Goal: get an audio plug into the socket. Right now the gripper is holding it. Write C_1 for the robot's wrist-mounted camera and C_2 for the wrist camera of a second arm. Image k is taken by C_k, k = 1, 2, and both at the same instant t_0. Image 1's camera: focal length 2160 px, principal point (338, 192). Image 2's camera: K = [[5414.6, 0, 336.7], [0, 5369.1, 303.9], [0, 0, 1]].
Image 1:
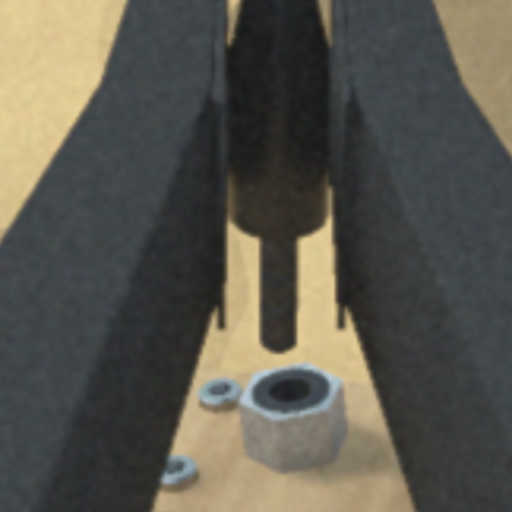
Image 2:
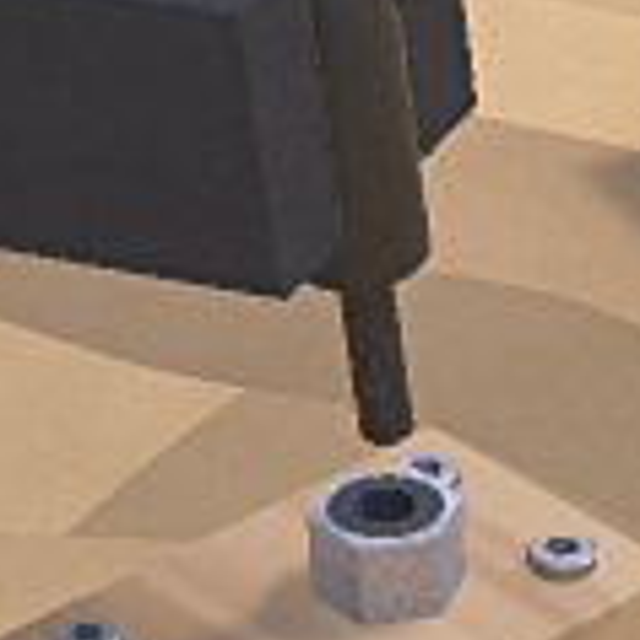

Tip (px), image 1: (278, 346)
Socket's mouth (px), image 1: (290, 390)
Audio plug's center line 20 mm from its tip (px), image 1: (279, 156)
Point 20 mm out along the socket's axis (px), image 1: (269, 202)
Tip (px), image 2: (387, 435)
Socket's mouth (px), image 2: (385, 506)
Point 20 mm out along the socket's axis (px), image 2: (375, 234)
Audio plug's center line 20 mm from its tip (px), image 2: (349, 172)
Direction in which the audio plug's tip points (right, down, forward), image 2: [0.12, 0.82, 0.56]
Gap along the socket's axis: 5.0 mm
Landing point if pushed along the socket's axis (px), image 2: (390, 501)
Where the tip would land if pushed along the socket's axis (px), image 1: (283, 391)
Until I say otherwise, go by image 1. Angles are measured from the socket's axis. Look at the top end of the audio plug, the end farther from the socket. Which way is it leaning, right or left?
Right
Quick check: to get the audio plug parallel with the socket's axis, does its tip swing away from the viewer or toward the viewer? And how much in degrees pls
3 deg toward
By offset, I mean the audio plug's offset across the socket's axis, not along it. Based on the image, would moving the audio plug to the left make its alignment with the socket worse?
Yes
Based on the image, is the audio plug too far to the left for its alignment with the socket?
Yes
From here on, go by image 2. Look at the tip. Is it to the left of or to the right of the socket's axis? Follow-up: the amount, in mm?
0.3 mm right
